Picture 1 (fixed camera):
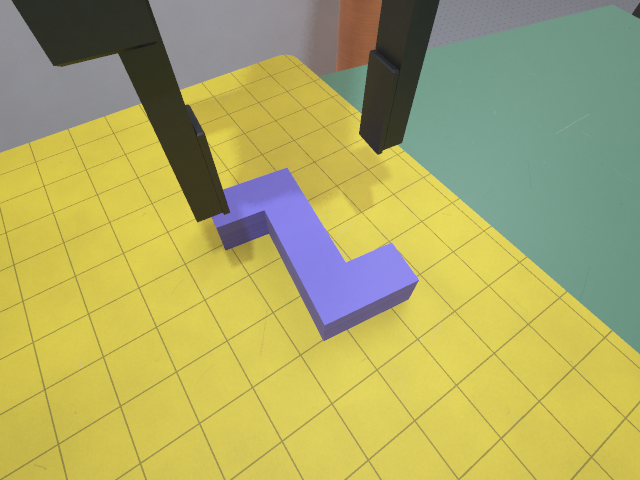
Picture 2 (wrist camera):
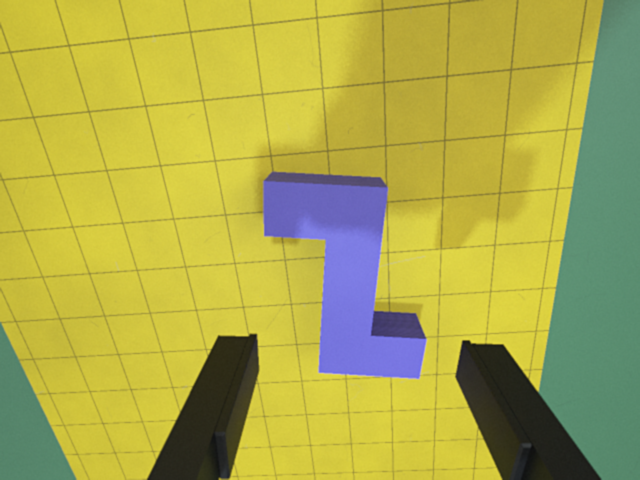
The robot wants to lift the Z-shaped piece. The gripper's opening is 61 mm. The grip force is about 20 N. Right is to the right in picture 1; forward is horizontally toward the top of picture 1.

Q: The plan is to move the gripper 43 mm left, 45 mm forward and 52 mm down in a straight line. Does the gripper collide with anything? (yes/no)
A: no
